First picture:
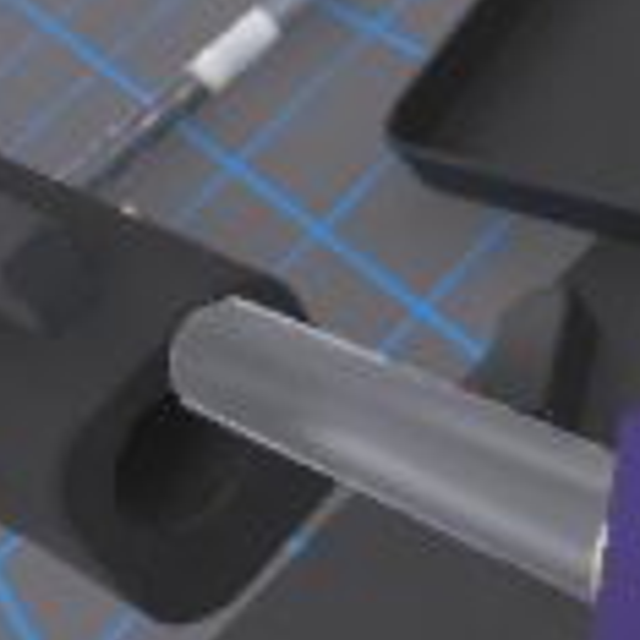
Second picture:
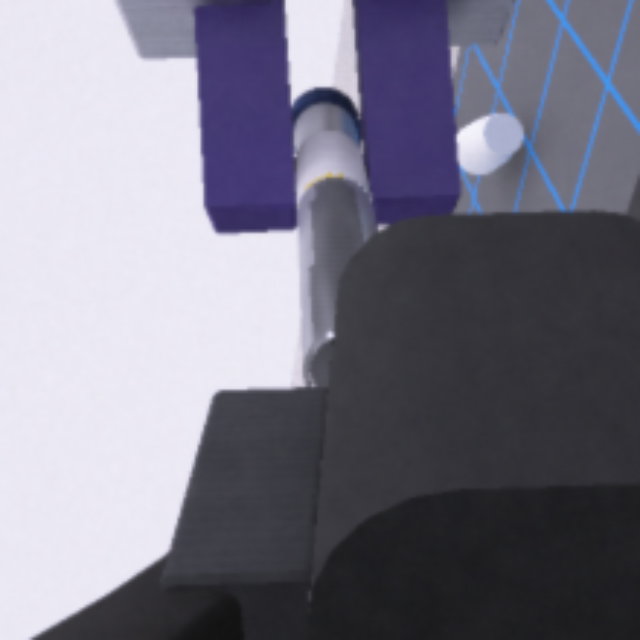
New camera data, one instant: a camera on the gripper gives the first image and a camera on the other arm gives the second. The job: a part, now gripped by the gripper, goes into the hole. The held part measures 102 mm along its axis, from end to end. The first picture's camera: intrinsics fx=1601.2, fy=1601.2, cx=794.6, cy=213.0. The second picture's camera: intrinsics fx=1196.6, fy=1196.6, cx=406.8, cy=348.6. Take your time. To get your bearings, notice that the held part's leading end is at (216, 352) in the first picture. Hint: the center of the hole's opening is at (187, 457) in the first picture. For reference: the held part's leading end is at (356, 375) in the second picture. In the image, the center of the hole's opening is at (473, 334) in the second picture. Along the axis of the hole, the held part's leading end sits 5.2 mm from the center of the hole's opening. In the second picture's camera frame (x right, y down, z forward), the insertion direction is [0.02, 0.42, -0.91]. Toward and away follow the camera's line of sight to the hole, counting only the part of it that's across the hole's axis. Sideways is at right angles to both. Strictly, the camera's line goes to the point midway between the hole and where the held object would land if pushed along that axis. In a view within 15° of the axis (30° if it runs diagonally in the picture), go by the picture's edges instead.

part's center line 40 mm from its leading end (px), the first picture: (539, 497)
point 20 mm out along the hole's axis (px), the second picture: (460, 258)
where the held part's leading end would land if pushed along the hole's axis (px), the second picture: (355, 399)
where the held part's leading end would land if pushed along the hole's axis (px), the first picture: (179, 334)
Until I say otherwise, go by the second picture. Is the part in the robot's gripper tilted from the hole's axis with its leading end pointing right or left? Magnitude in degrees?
right, 4.3°
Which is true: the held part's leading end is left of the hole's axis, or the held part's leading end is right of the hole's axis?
left
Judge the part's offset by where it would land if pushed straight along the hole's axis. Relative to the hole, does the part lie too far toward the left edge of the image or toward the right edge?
It lies too far toward the left edge.
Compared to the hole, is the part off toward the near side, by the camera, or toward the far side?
Toward the far side, 6.0 mm.
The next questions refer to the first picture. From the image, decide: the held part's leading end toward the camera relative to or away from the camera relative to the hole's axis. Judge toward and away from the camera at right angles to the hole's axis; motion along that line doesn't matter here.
toward
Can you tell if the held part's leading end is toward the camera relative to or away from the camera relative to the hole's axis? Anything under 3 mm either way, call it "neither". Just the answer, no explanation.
toward
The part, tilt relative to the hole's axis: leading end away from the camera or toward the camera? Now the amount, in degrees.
away, 4.1°
